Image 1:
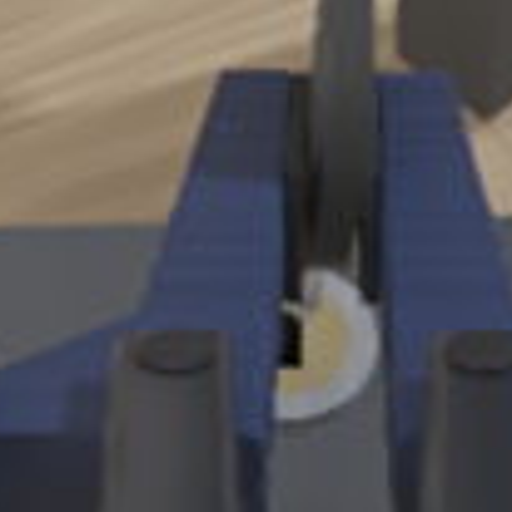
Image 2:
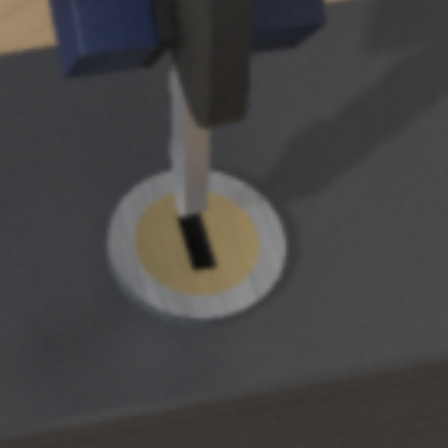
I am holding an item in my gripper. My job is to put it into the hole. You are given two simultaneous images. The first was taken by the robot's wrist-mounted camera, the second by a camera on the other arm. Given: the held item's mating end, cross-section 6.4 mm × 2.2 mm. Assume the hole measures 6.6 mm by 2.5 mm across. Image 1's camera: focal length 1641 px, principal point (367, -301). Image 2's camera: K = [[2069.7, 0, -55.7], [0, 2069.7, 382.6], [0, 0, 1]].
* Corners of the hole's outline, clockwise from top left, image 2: (176, 216), (200, 212), (217, 267), (193, 272)
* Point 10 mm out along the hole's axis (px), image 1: (290, 278)
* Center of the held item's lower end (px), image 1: (304, 307)
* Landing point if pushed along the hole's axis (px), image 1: (304, 343)
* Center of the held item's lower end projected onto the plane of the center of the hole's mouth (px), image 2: (182, 239)
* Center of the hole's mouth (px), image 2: (196, 241)
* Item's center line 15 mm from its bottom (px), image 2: (189, 105)
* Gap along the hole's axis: 6 mm

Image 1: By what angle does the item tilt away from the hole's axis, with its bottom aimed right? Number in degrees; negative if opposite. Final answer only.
-5
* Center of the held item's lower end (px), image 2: (188, 206)
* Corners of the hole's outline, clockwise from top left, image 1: (278, 310), (303, 310), (304, 368), (278, 368)

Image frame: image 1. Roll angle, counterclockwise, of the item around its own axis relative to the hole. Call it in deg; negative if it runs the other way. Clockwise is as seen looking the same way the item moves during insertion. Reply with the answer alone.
-2
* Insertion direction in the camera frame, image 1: [-0.02, 0.82, 0.57]
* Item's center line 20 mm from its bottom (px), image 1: (322, 191)
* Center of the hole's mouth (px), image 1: (291, 339)

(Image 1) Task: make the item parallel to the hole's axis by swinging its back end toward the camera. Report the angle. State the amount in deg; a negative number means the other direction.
-5

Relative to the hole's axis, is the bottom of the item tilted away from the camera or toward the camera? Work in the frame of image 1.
Away

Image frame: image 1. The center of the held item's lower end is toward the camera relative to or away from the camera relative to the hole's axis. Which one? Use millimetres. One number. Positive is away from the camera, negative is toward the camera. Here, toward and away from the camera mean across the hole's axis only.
-1
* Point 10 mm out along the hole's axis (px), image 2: (208, 184)

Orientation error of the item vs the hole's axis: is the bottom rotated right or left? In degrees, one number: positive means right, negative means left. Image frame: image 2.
+6

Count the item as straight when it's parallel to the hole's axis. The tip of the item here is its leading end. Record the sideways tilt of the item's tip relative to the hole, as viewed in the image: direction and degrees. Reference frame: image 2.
Right, 6°
